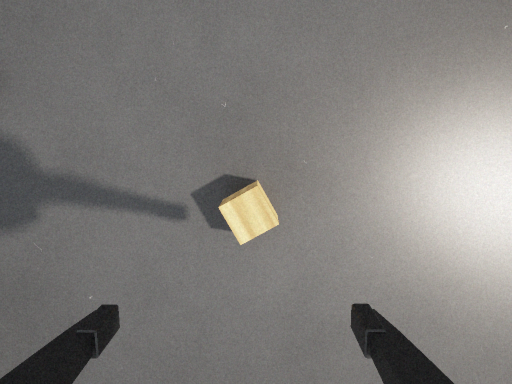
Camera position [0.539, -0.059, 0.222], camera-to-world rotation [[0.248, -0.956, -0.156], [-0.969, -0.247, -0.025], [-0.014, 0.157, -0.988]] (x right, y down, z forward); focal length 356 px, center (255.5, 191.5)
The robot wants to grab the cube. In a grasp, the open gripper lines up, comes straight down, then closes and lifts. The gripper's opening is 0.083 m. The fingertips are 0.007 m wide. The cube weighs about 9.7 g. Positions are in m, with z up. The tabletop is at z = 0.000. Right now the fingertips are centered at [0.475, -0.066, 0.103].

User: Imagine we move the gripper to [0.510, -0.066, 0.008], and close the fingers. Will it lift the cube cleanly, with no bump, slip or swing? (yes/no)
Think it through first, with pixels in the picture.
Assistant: Open fingertips: [191, 185] and [327, 184]
Their height above the table: 0.008 m
Way in: clear.
The fingers overlap it by 0.017 m from their tips.
They only catch its edge, so the first finger pushes it aside.
Answer: no
